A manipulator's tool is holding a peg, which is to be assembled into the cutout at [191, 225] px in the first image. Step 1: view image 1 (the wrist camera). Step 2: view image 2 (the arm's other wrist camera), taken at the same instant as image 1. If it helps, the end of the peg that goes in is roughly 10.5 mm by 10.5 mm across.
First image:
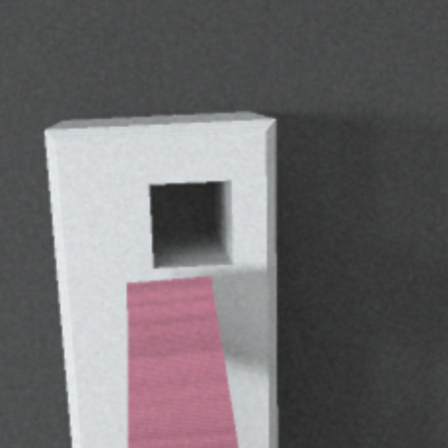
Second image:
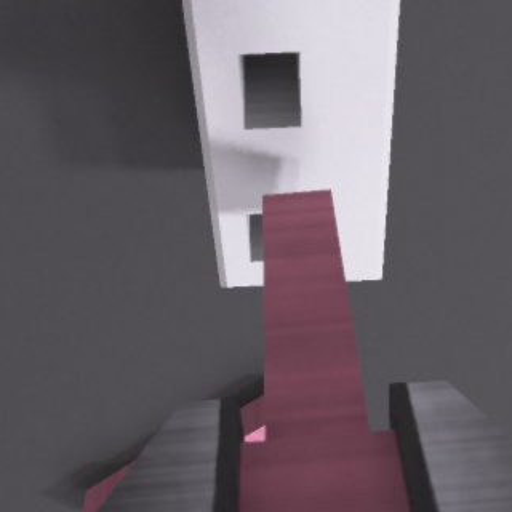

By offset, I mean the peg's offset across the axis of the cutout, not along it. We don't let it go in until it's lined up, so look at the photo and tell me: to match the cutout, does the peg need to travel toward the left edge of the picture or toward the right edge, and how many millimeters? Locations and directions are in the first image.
Toward the right edge, 2.9 mm
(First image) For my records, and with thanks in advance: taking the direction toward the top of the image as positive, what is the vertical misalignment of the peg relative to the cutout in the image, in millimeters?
-10.4 mm
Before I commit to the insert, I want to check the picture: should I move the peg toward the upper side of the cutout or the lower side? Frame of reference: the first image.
Move it toward the upper side in the picture.
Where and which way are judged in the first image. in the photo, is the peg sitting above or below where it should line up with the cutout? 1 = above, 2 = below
2
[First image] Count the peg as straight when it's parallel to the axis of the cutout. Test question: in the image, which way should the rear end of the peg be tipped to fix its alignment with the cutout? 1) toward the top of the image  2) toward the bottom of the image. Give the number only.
1
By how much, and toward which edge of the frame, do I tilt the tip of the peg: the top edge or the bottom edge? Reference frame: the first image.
13.8° toward the bottom edge
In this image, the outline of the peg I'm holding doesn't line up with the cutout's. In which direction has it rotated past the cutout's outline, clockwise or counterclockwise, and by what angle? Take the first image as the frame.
Counterclockwise, 2.3°.
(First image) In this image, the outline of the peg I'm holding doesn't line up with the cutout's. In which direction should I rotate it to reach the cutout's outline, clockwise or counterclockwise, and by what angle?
Clockwise, 2.3°.
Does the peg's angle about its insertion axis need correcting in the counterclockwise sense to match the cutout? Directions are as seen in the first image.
No.
